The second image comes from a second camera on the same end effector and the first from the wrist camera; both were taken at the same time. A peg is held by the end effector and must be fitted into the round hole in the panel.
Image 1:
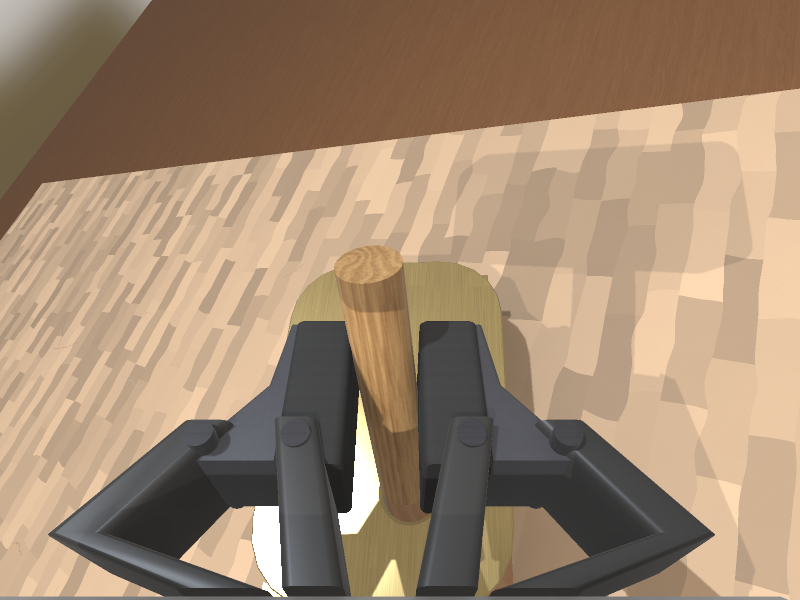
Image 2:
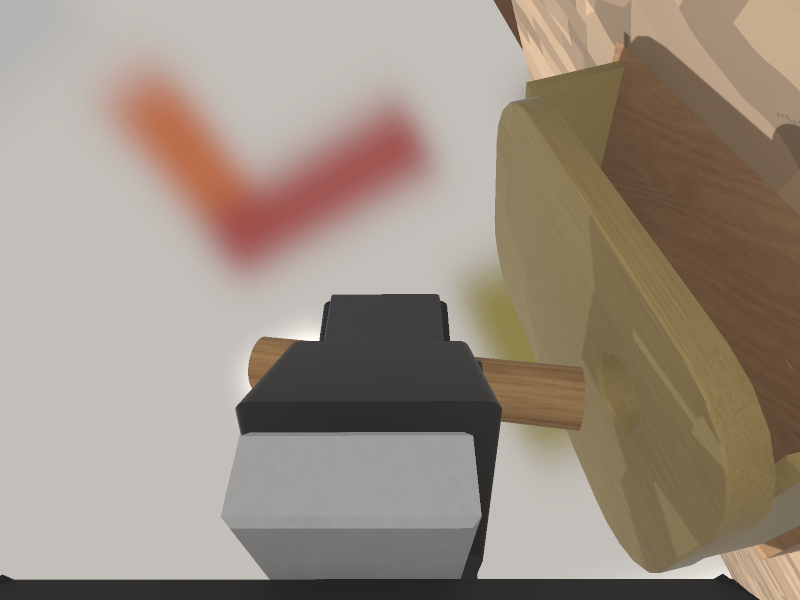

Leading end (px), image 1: x=404, y=483
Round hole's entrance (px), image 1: x=409, y=491
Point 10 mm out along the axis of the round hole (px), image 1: x=404, y=483
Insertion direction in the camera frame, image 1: [0.14, 0.52, 0.85]
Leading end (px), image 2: x=579, y=398
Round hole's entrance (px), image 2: x=616, y=391
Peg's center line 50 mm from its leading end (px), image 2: x=323, y=370
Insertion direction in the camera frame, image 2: [0.97, -0.23, 0.01]
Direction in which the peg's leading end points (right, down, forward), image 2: [0.98, 0.07, -0.20]
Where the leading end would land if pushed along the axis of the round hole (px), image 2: x=613, y=390
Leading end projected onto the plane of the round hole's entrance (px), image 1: x=407, y=488
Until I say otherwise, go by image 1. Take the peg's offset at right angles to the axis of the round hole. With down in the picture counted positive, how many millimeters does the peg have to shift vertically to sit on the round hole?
0.6 mm
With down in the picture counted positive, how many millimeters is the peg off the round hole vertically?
-0.6 mm
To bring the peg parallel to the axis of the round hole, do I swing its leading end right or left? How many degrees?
Right, 2°
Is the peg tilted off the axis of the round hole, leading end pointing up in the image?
No
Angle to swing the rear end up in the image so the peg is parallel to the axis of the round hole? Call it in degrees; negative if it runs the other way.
-22
